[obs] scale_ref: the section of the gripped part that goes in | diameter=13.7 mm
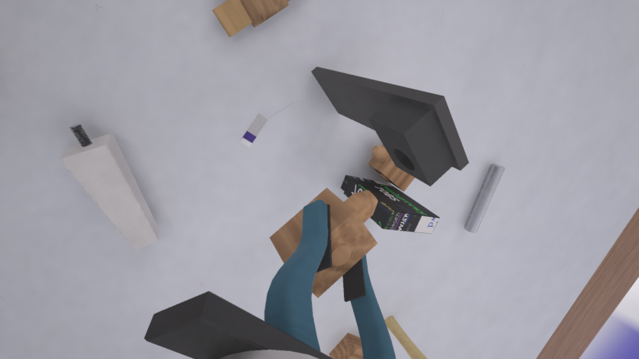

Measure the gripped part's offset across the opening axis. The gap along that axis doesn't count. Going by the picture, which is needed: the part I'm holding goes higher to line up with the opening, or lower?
higher
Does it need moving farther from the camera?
Yes.
